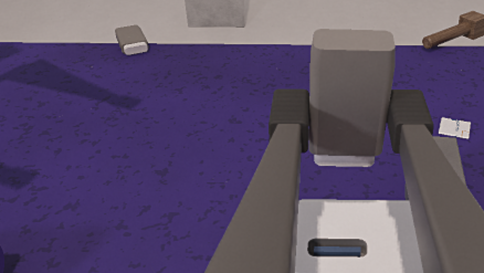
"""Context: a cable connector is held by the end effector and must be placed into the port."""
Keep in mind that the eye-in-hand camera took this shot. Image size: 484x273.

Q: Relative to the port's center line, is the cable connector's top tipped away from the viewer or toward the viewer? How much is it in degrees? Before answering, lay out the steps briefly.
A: Bottom at [344, 158]
30 mm back along its center line: [349, 88]
If it were straight, that would be at [346, 78]
The difference has a component of 8.9 px toward the viewer
At about 1.66 px/mm, that's 8.9 / 1.66 = 5.4 mm
Its top leans asin(5.4 / 30) = 10° that way, so its bottom points away from the viewer
Final answer: 10° toward

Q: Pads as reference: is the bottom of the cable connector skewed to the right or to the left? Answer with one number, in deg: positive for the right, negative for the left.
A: -1

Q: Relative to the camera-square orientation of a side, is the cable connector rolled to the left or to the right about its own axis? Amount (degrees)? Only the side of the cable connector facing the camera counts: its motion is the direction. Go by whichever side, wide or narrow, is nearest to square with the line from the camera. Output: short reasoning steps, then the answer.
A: Across its bottom, its midline runs from [314, 157] to [373, 158]
Square to the camera, that would run from [314, 155] to [373, 160]
So it's rolled about 5° to the right
Final answer: 5° right

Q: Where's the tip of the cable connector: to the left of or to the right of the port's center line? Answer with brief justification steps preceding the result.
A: Bottom at [344, 158], port at [337, 247]
Gap along the axis ≈ 28.3 mm
Pushed straight in, it lands at [342, 221]
Its miss has a component of 3.8 px to the right
Scale that way ≈ 2.9 px/mm
Offset = 3.8 / 2.9 = 1.3 mm
Final answer: Right

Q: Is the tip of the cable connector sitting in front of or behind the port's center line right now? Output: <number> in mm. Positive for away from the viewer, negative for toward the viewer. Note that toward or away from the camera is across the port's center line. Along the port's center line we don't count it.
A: 11.9

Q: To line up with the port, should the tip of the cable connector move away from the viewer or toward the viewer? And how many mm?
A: 11.9 mm toward
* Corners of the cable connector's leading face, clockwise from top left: [314, 149], [373, 150], [374, 167], [314, 166]
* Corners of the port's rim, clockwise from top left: [307, 238], [366, 238], [368, 257], [307, 256]
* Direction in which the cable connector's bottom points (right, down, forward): [-0.03, 0.78, 0.63]
